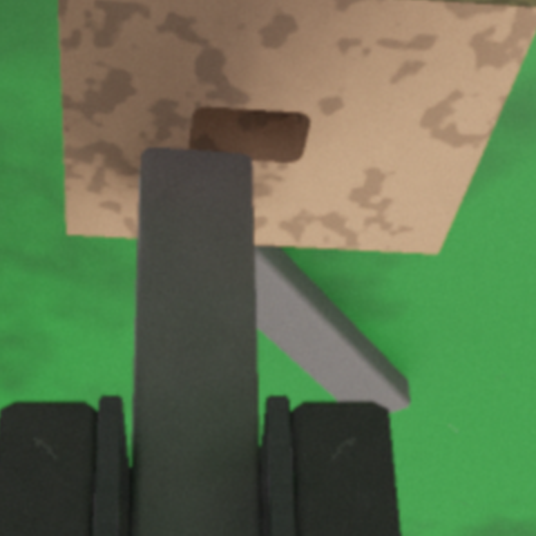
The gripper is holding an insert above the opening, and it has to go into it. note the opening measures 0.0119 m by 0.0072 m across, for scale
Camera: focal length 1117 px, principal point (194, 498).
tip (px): (194, 173)
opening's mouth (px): (248, 135)
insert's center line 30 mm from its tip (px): (194, 424)
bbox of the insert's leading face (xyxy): [137, 145, 254, 199]
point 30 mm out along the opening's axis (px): (254, 393)
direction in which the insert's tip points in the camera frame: [0.00, -0.90, 0.43]
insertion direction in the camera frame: [0.00, -0.90, 0.43]
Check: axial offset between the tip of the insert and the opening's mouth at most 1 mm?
yes
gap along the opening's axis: 0.2 mm
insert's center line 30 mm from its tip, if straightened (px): (193, 424)
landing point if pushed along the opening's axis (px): (194, 172)
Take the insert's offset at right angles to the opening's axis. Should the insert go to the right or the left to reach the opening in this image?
The right
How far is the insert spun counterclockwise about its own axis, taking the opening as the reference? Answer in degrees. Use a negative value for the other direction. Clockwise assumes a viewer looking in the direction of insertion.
-2
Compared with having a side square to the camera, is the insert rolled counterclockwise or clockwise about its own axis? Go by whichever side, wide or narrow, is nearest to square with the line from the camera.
clockwise
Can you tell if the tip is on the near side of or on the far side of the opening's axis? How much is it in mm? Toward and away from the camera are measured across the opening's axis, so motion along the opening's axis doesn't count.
far side, 5.2 mm
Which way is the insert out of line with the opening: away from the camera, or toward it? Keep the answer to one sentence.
It is out of line away from the camera.
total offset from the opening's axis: 7.6 mm
